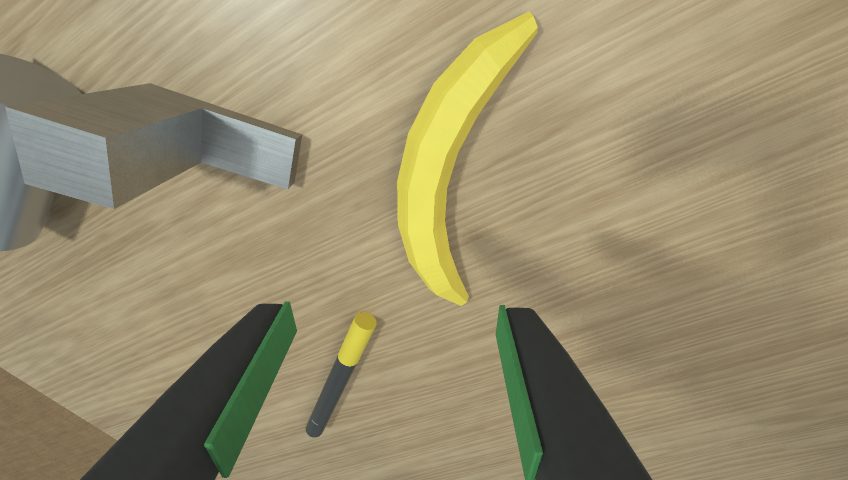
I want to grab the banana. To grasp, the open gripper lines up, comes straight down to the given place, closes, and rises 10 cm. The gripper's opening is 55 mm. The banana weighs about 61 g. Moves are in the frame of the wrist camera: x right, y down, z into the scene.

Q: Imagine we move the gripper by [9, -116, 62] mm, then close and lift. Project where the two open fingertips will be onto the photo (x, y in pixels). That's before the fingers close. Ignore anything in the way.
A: [366, 29] and [488, 28]

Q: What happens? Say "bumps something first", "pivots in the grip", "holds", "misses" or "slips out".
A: bumps something first

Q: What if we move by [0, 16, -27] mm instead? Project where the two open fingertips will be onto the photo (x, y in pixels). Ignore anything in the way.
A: [242, 428] and [526, 436]

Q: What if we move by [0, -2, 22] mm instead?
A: [318, 296] and [483, 298]

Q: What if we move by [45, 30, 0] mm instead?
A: [459, 424] and [665, 429]
